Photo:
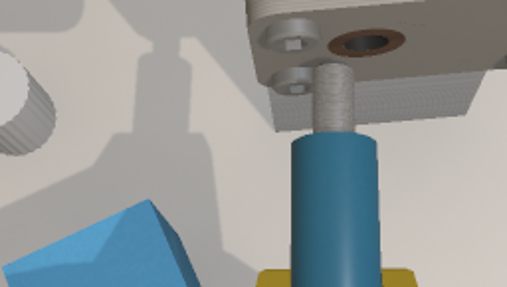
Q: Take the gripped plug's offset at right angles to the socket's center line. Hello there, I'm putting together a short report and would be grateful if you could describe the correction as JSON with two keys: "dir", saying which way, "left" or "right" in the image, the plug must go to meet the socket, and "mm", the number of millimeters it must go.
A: {"dir": "right", "mm": 4.7}

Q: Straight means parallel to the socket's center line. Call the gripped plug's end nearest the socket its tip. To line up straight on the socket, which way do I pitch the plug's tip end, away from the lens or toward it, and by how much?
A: Toward the lens, 4.0°

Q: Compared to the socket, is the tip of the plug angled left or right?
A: Right.

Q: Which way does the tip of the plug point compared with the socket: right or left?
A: Right

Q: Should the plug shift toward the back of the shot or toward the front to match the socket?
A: Toward the front
